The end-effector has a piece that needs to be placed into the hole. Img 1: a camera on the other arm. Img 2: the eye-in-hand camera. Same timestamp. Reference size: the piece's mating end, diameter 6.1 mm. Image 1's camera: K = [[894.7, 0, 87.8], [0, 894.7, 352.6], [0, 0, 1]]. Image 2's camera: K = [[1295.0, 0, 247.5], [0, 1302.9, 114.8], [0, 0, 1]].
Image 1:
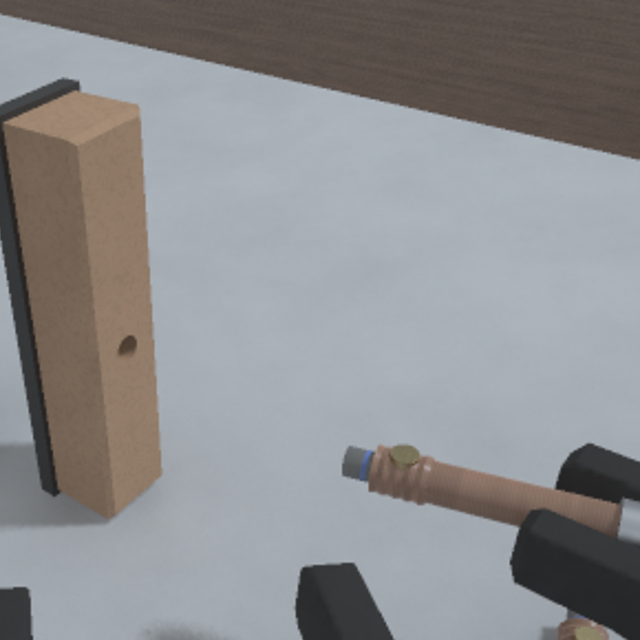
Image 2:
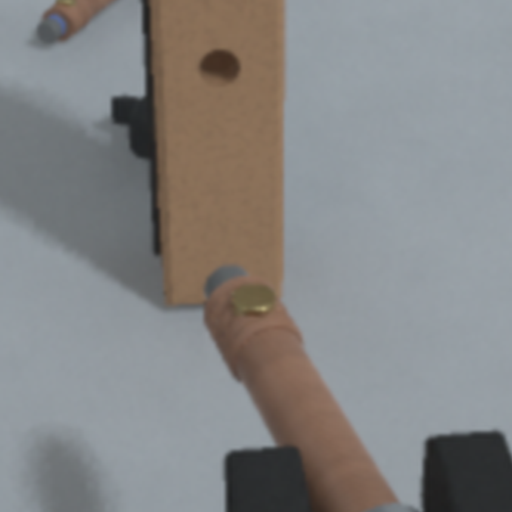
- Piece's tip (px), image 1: (345, 460)
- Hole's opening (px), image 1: (127, 349)
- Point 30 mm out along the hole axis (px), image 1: (230, 394)
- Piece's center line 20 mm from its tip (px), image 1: (453, 487)
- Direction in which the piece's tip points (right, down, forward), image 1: [-0.87, -0.19, 0.46]
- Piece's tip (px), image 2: (226, 284)
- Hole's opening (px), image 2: (219, 68)
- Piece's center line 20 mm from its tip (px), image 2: (281, 380)
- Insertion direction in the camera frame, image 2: [-0.09, -0.48, 0.87]
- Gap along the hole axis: 60.0 mm
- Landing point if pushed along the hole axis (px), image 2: (198, 71)
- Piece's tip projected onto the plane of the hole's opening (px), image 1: (117, 357)
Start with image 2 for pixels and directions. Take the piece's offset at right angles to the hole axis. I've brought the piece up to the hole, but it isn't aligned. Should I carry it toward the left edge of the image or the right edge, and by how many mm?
The right edge, 3.6 mm
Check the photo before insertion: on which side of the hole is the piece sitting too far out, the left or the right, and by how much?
The left, 3.6 mm
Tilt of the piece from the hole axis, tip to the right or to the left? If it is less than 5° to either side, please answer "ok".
Left
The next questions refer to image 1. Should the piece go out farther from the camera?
Yes
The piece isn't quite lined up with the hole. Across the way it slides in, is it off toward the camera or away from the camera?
toward
